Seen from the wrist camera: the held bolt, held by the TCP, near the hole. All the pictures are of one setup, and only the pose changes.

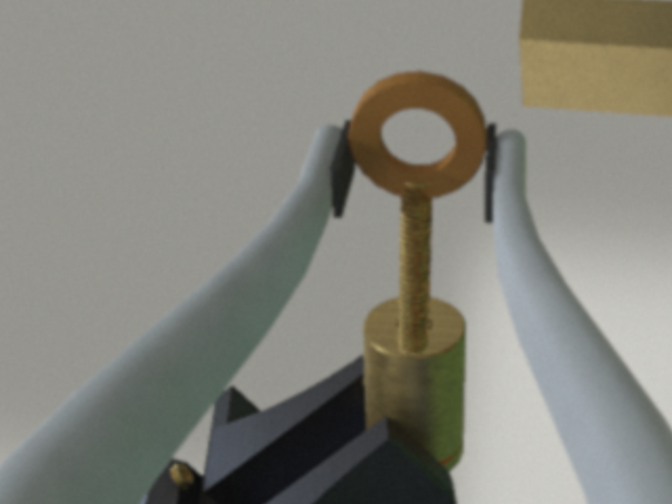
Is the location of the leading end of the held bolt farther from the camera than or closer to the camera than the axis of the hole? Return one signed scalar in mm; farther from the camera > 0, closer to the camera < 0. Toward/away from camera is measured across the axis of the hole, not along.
-7.9
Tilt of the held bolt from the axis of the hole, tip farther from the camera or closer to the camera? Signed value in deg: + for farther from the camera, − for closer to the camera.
2
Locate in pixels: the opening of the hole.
(414, 324)
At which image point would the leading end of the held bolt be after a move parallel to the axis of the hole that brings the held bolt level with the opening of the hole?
(413, 354)

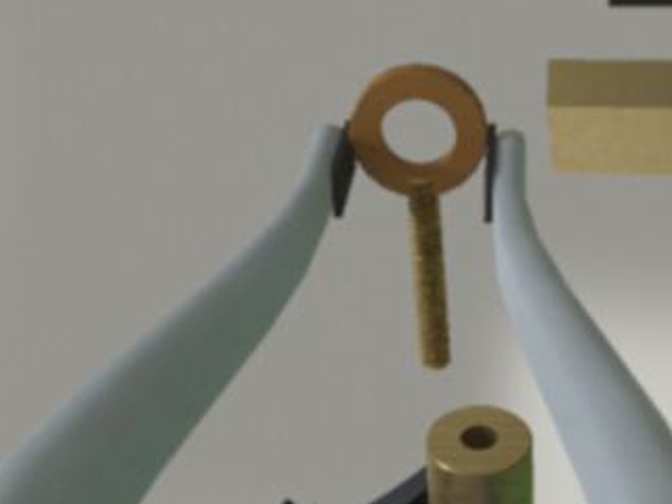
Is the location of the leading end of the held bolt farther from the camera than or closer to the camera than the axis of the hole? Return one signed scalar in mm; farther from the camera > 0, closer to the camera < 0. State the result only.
0.6
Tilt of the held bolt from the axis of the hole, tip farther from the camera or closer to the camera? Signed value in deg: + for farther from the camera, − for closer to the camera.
-2
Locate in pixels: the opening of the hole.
(478, 437)
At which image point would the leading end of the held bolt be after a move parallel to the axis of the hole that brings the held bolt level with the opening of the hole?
(440, 437)

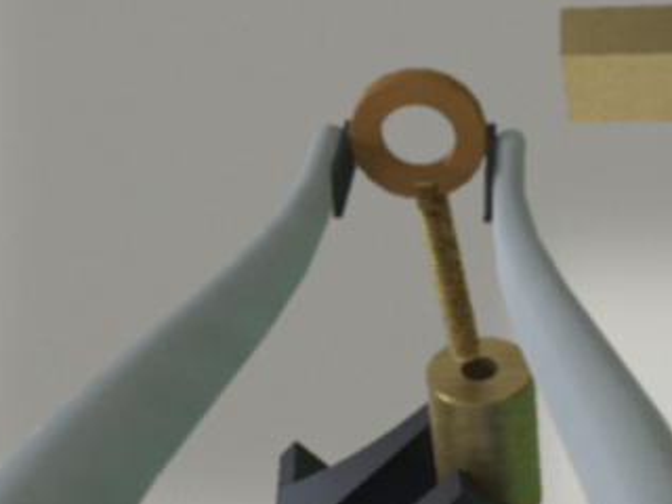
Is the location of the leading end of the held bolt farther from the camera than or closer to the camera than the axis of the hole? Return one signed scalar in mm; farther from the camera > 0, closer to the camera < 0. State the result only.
0.2
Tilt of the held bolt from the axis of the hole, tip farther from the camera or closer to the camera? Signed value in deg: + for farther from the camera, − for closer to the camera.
-1
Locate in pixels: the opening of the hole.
(479, 368)
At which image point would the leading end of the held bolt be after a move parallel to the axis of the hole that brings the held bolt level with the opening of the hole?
(467, 369)

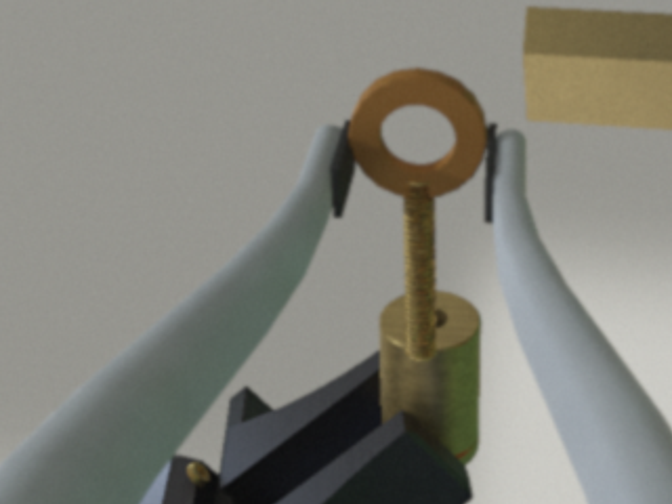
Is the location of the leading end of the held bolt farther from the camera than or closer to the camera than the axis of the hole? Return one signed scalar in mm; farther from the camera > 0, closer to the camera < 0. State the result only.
-11.7
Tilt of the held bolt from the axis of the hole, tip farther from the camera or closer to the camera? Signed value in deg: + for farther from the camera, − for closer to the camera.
0
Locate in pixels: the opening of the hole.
(429, 318)
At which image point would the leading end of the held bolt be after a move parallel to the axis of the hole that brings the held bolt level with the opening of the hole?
(421, 362)

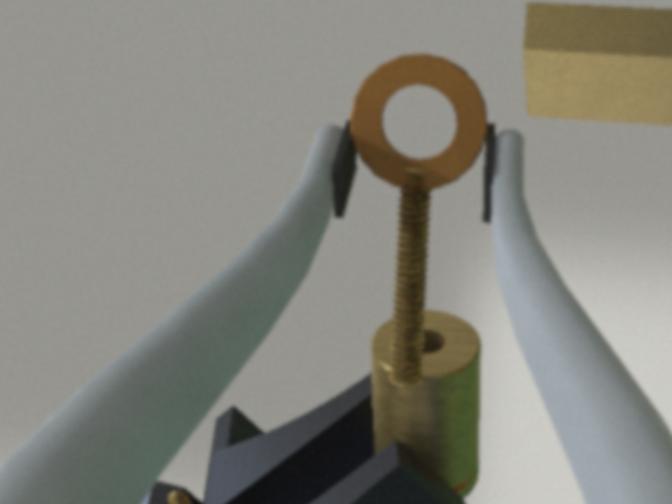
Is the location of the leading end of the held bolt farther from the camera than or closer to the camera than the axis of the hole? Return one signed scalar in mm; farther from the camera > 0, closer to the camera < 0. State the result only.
-10.7
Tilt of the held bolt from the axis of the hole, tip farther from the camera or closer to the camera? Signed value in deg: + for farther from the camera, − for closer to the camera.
-20
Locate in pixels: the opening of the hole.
(426, 341)
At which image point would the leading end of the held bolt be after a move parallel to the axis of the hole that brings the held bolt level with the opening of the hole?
(405, 386)

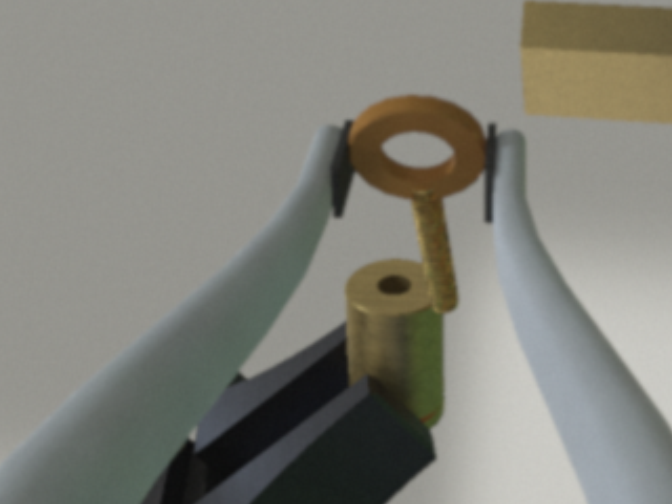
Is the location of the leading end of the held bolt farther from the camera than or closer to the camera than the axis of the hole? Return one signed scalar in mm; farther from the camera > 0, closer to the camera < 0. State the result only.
-6.6
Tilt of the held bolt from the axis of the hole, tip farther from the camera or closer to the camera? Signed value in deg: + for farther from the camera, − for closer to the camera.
20
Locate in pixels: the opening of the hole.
(394, 285)
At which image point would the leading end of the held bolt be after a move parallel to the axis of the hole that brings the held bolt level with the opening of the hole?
(445, 306)

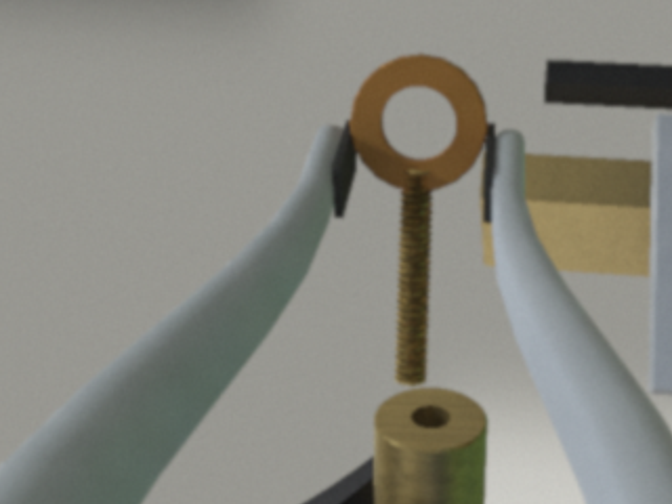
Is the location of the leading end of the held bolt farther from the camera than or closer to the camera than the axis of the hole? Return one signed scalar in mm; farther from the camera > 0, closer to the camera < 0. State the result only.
-1.1
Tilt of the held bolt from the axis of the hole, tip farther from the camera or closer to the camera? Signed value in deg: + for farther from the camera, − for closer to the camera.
-11
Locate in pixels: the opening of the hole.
(430, 416)
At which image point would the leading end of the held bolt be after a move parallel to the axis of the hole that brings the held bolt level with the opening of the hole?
(410, 421)

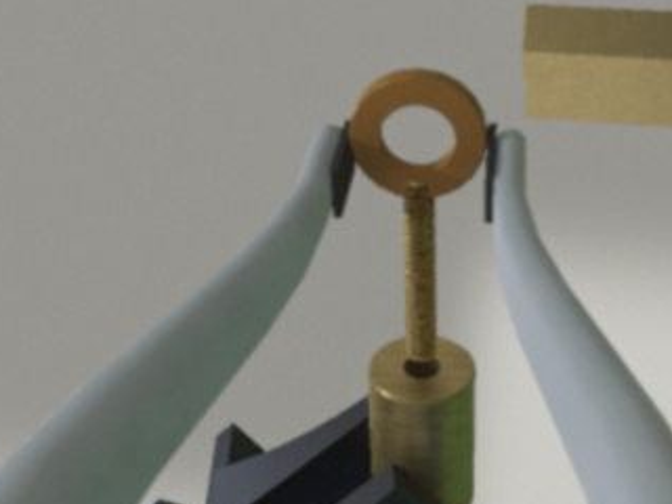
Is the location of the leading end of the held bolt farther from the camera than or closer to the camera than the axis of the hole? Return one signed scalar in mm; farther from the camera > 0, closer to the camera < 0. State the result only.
0.0
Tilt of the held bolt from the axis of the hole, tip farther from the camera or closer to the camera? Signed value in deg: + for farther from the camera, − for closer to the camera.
0
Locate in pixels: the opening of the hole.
(421, 366)
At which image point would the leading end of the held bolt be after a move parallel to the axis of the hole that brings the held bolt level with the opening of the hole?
(421, 366)
